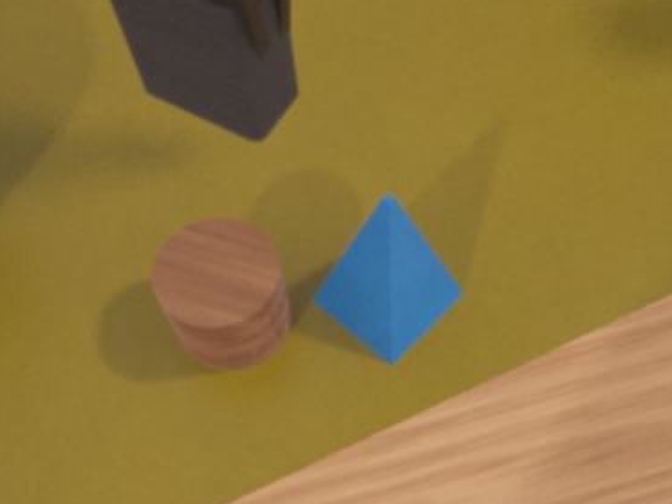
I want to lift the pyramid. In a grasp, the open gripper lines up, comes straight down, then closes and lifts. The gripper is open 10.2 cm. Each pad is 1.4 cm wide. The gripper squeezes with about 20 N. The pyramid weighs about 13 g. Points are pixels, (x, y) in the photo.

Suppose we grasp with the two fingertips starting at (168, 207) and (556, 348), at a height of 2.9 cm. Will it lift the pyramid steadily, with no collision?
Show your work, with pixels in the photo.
Way in: clear.
The fingers overlap it by 0.6 cm from their tips.
They meet a corner or a slope.
That's too steep for friction to hold.
Answer: No.
